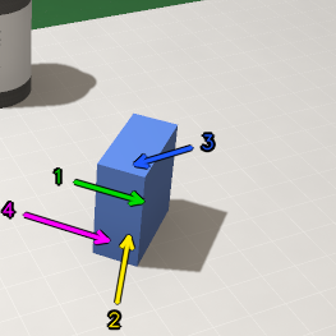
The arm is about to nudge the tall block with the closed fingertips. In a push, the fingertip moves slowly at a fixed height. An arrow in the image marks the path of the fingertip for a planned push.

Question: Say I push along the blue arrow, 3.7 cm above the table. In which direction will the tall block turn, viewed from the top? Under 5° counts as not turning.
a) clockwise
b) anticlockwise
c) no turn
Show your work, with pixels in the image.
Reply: The push goes from (190, 147) to (135, 164).
In the image, it goes mostly left.
The center of mass is at (135, 188).
The push's line passes above the center of mass.
Pushing left, above the center of mass, turns it counterclockwise.
Answer: b
